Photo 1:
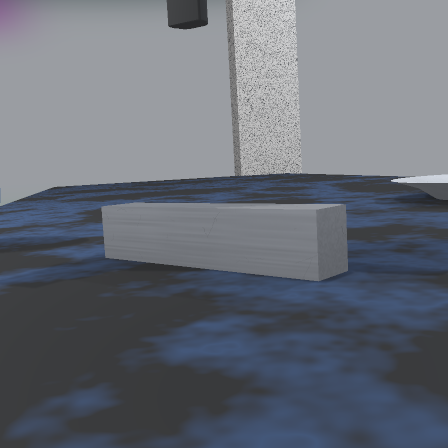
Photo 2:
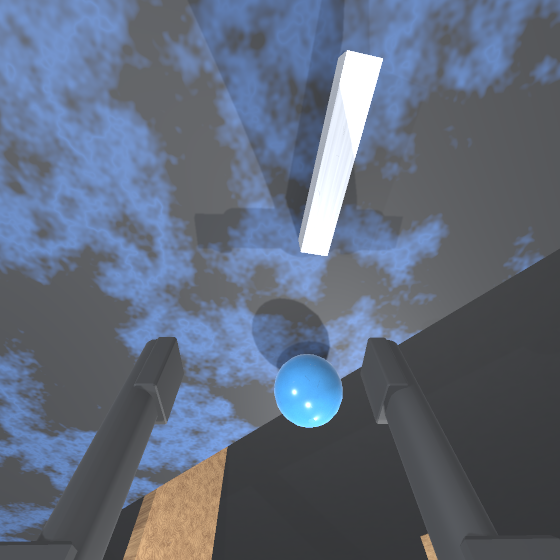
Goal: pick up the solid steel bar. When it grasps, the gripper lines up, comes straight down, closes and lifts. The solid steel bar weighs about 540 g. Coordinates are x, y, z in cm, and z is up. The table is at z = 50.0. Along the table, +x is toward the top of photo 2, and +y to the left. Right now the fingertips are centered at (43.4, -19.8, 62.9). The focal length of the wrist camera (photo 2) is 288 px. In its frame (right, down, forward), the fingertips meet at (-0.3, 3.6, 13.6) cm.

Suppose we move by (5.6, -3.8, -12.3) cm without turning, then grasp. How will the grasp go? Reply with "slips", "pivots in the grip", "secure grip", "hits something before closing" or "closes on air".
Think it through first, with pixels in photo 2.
Open fingertips: (266, 178) and (382, 180)
Their height above the table: 0.6 cm
Way in: clear.
The fingers overlap it by 2.0 cm from their tips.
Width at the pads: 2.4 cm
Once gripped, the pads press on it head-on.
Weight: about 540 g
Center of mass: (332, 167), 1.0 cm horizontally from the middle of where it's gripped
The pads can hold that.
Answer: secure grip

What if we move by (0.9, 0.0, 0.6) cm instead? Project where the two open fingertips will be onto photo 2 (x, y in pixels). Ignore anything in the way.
(173, 352) and (370, 352)

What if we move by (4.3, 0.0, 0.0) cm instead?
(162, 275) and (379, 277)

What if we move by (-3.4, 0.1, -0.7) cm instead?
(194, 391) and (350, 391)

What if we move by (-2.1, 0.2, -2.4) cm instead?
(195, 353) and (343, 353)

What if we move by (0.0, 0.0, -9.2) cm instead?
(215, 265) and (330, 266)

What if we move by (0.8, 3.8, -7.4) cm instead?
(153, 268) and (281, 269)

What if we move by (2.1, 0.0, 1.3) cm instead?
(162, 341) and (380, 342)

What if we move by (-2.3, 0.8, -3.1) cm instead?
(188, 345) and (330, 346)
